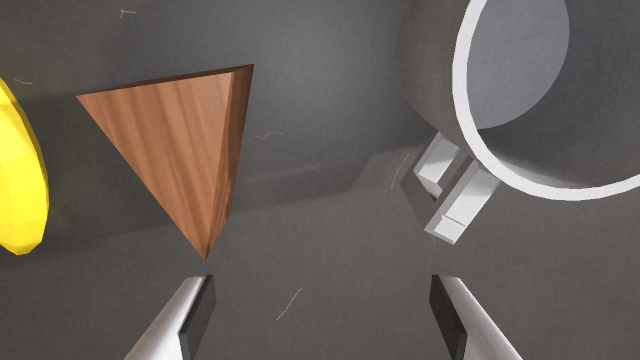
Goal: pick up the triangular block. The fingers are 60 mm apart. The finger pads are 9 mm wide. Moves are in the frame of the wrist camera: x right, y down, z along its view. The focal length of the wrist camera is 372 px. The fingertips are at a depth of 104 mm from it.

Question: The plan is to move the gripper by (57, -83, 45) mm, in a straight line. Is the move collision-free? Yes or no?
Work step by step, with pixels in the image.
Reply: Path of the gripper's tip: (322, 287) to (463, 46)
Height above the table: 86 mm to 14 mm
After 34 mm, a finger hits the mug at (476, 180).
Answer: No
